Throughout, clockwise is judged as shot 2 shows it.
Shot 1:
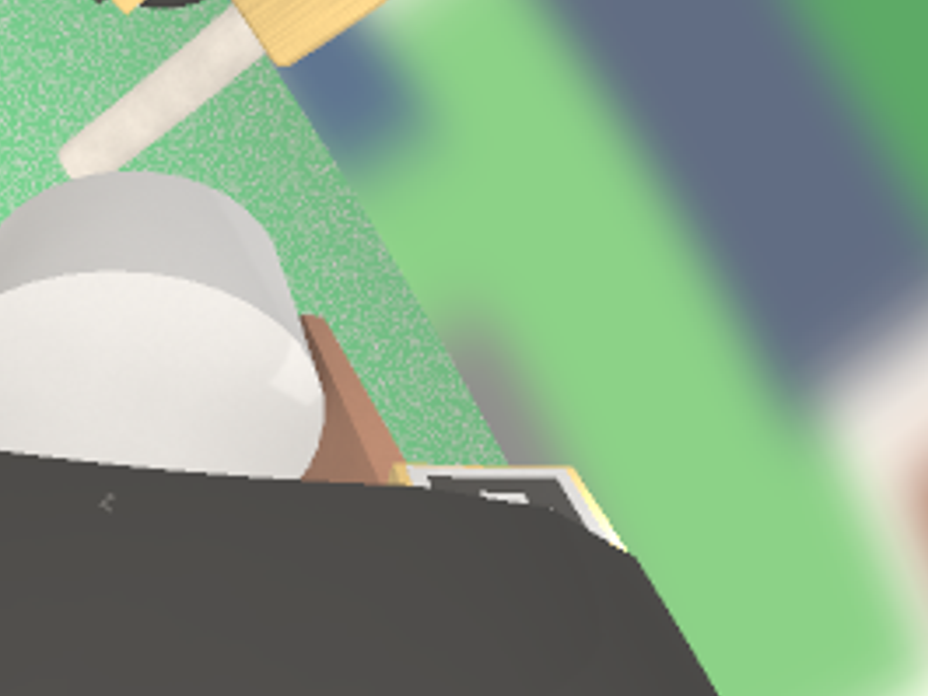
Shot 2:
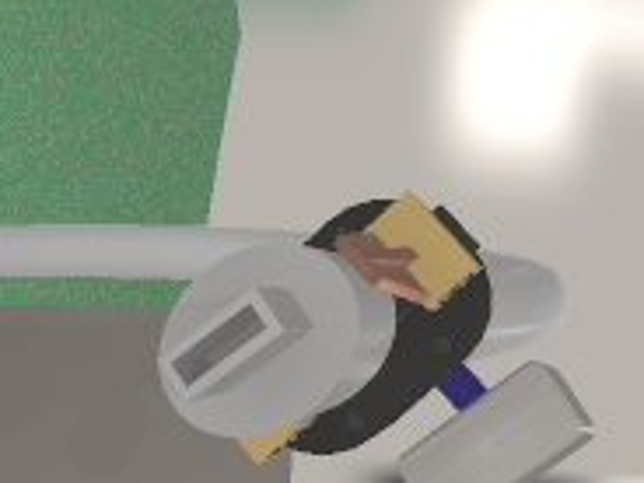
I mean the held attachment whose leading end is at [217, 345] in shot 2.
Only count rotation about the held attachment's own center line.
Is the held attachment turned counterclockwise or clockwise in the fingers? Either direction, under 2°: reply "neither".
clockwise
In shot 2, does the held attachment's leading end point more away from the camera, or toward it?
toward
